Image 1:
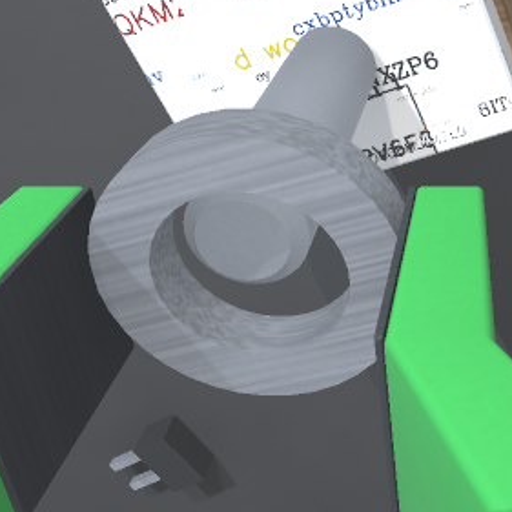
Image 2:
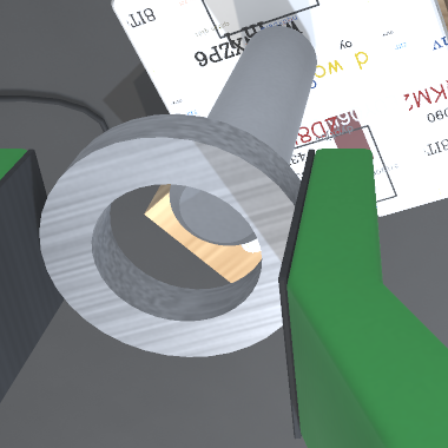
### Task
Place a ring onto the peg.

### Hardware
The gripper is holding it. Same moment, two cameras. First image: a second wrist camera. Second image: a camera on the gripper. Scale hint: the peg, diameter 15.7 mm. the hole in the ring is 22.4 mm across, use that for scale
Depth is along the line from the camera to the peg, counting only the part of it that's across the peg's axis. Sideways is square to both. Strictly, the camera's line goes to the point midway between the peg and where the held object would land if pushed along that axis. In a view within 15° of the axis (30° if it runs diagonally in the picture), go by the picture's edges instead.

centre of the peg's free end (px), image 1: (242, 241)
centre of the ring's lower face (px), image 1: (267, 242)
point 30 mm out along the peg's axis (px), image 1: (146, 424)
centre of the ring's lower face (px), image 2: (190, 226)
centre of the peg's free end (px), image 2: (220, 209)
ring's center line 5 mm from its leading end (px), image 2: (181, 247)
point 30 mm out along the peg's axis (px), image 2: (156, 365)
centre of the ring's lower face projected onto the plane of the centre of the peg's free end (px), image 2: (194, 217)
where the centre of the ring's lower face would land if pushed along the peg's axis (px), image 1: (272, 232)

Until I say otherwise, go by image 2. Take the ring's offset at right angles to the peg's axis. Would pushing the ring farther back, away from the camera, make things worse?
Yes

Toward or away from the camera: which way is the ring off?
Away from the camera

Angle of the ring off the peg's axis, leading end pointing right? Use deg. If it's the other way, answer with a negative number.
-0.7

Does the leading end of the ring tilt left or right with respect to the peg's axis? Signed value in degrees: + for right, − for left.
-0.7
